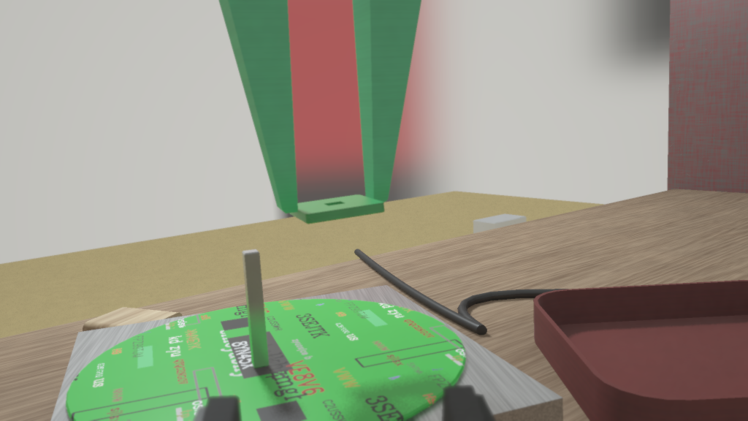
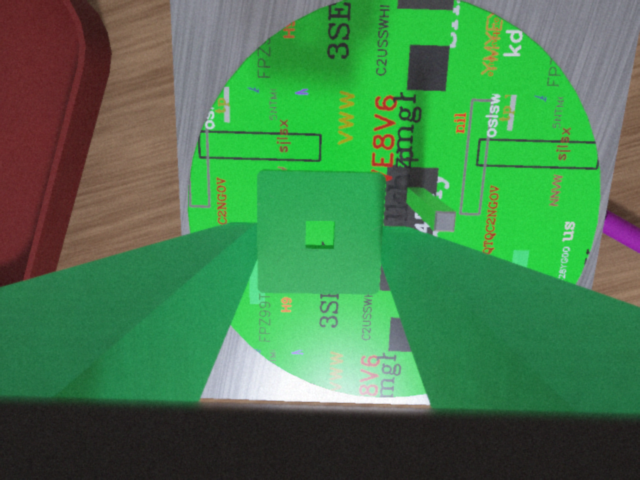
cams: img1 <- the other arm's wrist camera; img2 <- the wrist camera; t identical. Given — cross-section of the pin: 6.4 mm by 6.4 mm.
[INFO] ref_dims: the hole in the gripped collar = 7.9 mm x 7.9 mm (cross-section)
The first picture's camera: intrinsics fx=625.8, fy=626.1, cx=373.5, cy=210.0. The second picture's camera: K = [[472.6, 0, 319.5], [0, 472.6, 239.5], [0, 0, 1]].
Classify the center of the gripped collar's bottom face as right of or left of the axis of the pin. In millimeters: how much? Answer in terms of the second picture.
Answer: 39 mm left

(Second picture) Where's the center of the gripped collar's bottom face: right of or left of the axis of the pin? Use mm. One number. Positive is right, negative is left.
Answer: -39

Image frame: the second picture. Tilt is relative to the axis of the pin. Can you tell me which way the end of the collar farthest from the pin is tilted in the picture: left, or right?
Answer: Right

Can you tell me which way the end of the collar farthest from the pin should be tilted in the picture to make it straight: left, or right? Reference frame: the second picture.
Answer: Left
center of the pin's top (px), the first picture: [250, 251]
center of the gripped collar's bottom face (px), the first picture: [335, 212]
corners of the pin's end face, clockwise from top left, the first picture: [243, 250], [255, 249], [258, 251], [245, 253]
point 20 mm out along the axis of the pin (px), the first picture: [246, 204]
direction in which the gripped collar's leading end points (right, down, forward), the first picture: [0.09, 0.98, 0.16]
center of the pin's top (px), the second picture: [445, 221]
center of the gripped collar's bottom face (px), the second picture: [319, 231]
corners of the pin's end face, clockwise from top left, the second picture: [437, 213], [454, 213], [453, 230], [435, 230]
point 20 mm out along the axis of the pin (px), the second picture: [464, 238]
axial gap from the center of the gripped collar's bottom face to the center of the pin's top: 12 mm
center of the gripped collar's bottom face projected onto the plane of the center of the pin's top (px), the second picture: [319, 222]
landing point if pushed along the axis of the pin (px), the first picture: [337, 239]

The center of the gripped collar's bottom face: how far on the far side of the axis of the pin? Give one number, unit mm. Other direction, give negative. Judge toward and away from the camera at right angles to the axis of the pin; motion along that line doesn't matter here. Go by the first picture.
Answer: +9

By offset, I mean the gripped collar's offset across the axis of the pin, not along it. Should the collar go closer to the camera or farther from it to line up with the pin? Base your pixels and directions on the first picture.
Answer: Closer

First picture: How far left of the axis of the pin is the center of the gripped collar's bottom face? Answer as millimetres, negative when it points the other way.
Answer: -38
